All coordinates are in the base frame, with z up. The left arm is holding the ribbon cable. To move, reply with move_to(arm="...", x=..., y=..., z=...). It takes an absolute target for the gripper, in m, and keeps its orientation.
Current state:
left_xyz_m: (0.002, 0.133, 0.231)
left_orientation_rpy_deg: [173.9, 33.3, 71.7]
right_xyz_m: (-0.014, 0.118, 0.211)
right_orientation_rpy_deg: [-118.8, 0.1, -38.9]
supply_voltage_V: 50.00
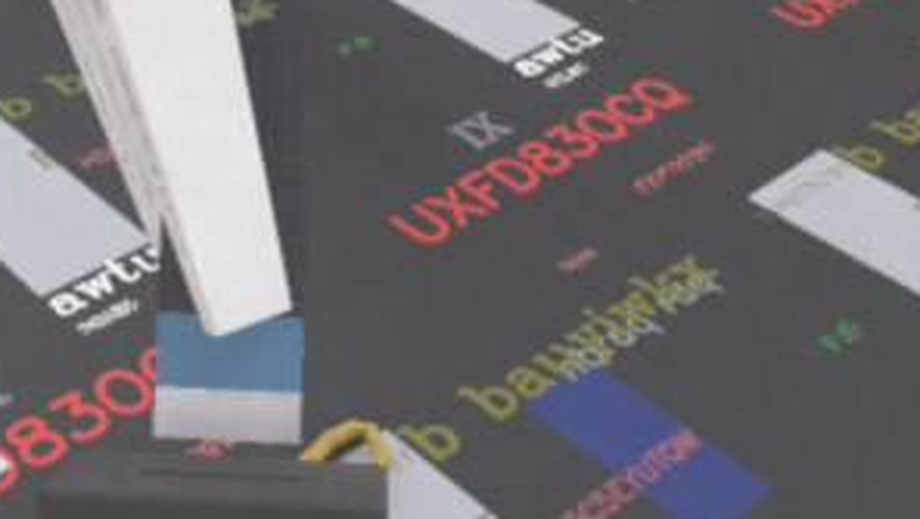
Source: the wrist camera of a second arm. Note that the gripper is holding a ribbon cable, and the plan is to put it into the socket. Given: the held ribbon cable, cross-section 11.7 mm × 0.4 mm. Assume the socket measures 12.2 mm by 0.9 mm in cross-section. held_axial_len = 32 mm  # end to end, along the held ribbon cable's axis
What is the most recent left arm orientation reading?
[173.9, 33.3, 71.7]
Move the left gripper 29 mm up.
move_to(arm="left", x=0.002, y=0.133, z=0.260)
